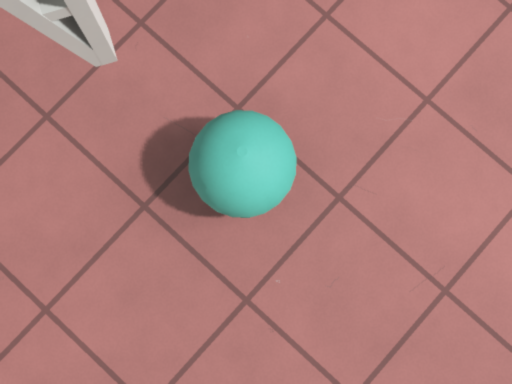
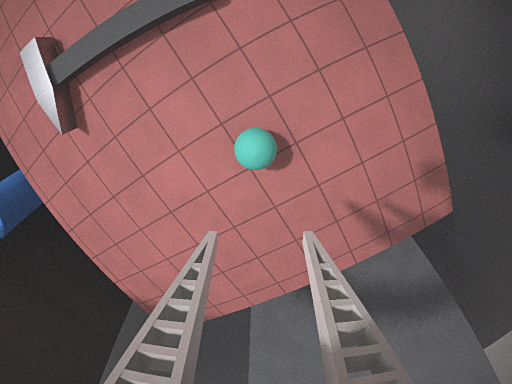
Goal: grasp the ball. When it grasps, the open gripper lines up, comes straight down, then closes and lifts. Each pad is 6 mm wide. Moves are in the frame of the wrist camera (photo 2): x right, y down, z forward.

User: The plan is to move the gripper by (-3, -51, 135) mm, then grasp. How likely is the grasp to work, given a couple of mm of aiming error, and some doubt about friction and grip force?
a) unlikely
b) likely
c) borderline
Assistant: c

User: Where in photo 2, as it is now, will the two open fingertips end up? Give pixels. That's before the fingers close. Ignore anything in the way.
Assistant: (235, 159) and (275, 159)

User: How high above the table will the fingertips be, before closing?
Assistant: 22 mm
